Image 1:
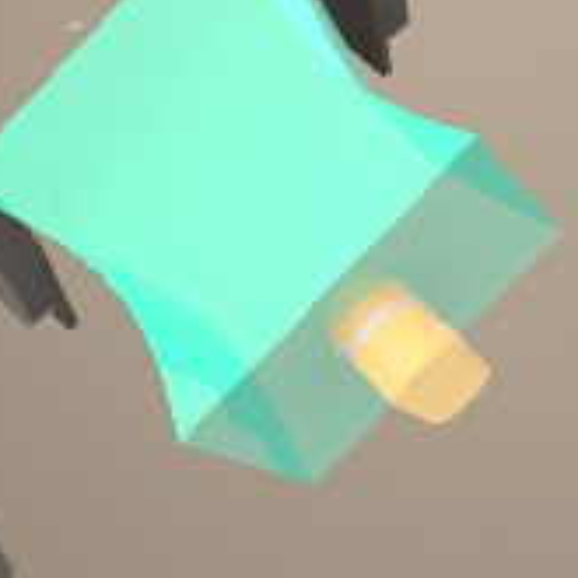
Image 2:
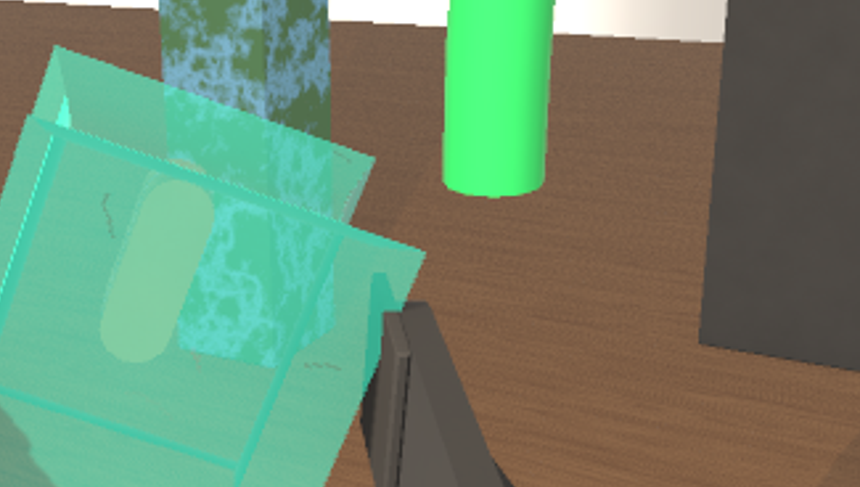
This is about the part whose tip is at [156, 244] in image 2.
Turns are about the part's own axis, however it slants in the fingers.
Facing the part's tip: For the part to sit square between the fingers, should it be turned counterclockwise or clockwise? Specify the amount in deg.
clockwise, 19°
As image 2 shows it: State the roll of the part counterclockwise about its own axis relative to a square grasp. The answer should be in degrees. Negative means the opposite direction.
-19
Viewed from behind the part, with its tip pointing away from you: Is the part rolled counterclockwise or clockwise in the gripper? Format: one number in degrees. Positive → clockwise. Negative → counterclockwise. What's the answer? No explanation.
19
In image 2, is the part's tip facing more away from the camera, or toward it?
away
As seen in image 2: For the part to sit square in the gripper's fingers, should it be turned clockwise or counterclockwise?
counterclockwise
